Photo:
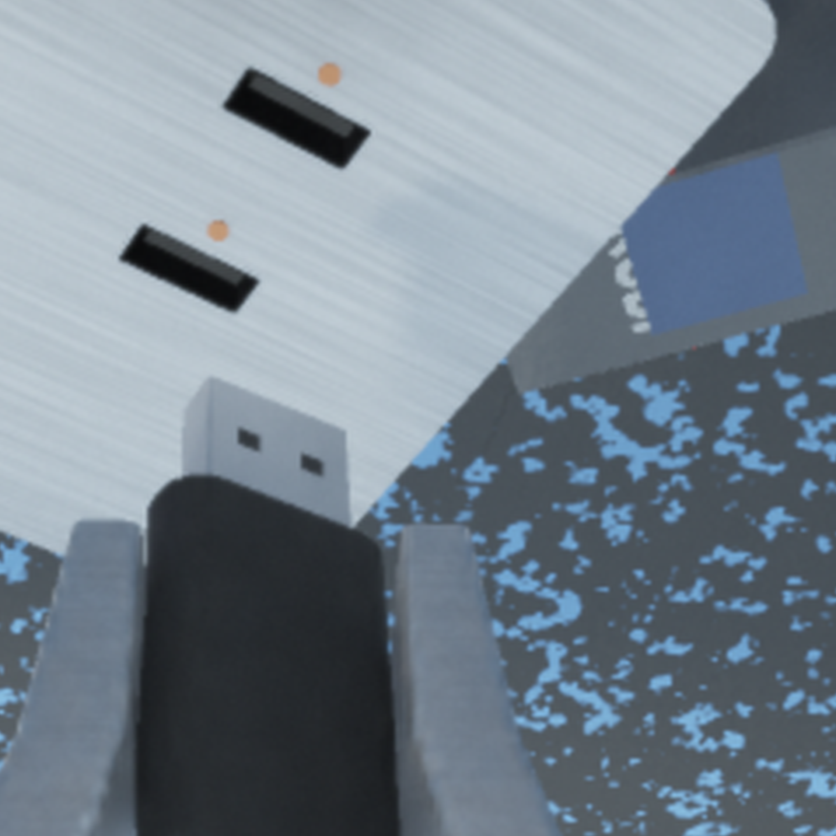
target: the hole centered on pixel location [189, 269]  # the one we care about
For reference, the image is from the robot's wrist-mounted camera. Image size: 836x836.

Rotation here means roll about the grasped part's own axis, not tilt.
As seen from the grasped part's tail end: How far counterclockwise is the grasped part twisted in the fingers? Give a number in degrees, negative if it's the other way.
-29

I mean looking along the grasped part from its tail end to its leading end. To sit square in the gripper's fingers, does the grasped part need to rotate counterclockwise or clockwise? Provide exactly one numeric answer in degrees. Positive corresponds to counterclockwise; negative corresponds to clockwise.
29

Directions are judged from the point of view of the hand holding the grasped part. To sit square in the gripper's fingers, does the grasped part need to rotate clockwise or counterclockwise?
counterclockwise

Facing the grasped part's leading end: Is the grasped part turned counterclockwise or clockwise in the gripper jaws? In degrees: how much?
counterclockwise, 29°
